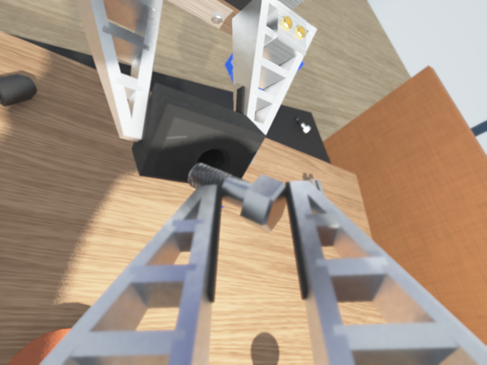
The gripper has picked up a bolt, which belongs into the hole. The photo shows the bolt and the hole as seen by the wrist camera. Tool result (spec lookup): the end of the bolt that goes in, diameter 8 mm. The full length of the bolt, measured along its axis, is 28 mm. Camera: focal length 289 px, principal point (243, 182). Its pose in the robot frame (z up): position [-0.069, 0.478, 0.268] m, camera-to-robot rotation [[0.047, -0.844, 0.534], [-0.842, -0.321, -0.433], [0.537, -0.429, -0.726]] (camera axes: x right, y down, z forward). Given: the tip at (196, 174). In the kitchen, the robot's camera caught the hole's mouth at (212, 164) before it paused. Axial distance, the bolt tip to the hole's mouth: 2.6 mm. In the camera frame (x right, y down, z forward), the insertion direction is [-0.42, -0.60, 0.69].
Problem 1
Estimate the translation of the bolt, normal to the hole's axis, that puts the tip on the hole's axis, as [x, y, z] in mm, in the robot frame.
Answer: [2.8, -4.9, 2.5]
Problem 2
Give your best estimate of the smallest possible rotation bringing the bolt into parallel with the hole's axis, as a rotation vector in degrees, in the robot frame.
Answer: [-9, -18, -26]
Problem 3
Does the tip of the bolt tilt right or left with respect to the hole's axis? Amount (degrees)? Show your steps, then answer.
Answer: Tip at (196, 174)
20 mm back along its center line: (253, 198)
If it were straight, that would be at (220, 220)
The difference has a component of 39.9 px right
At about 3.83 px/mm, that's 39.9 / 3.83 = 10.4 mm
Its tail end leans asin(10.4 / 20) = 31° that way, so its tip points left
So: left, 31°
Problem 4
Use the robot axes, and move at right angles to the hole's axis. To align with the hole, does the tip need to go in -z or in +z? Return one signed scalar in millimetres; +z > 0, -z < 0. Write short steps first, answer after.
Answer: Move right ≈ 5.9 mm, along [0.51, -0.61, 0.61]
Move away from the camera ≈ 1.7 mm, along [-0.14, -0.75, -0.64]
z: 5.9 × 0.61 + 1.7 × -0.64 = 2.5 mm
So: 2.5
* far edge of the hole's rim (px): (217, 174)
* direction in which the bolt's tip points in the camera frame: [-0.84, -0.33, 0.43]
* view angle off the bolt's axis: 56°
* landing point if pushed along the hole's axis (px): (193, 169)
